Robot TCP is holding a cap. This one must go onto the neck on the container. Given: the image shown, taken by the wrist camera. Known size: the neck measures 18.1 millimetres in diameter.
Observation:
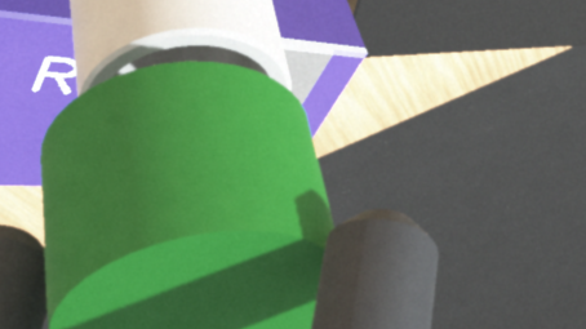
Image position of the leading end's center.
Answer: [180, 145]
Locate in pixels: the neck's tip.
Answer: [189, 102]
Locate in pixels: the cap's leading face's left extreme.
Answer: [42, 167]
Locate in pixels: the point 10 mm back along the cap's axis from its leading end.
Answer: [194, 240]
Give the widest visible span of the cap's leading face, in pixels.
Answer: 270
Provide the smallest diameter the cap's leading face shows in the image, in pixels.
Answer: 158
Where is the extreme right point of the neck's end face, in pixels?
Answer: [291, 88]
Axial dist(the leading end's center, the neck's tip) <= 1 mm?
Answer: No
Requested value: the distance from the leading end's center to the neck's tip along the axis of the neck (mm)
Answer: 4.4
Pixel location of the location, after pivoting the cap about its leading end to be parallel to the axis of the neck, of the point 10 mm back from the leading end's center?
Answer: [194, 240]
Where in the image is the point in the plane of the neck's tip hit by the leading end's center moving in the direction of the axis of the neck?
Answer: [175, 108]
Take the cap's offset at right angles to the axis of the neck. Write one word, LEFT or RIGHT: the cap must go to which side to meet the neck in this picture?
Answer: RIGHT
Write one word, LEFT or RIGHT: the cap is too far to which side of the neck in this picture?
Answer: LEFT
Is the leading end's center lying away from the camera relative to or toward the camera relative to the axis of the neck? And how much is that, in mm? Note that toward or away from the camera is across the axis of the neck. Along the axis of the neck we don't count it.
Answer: 0.5 mm away
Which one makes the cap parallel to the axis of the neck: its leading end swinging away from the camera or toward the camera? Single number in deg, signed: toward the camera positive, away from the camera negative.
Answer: 0
